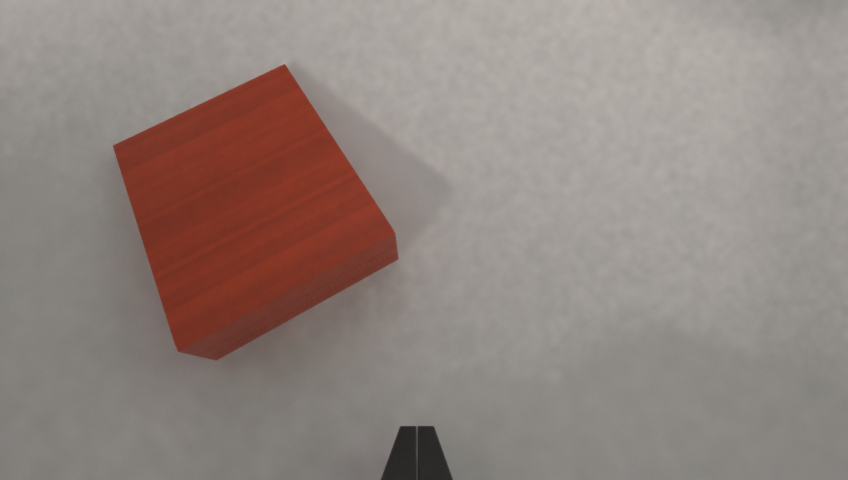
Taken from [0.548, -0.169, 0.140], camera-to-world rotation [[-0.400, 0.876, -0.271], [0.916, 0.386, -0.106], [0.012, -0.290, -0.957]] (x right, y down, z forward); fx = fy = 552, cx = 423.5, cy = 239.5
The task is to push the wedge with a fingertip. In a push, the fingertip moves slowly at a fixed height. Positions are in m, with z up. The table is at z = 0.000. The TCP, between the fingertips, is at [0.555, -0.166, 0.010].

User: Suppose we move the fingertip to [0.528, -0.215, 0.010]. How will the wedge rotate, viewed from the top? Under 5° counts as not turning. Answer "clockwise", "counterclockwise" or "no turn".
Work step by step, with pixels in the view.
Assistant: The push goes from [417, 440] to [280, 251].
In the view, it goes mostly up.
The center of mass is at [260, 219]. Projected to the push's height, it's at [257, 216].
The push's line passes through the center of mass.
Pushing up, through the center of mass, slides it with almost no turn.
Answer: no turn
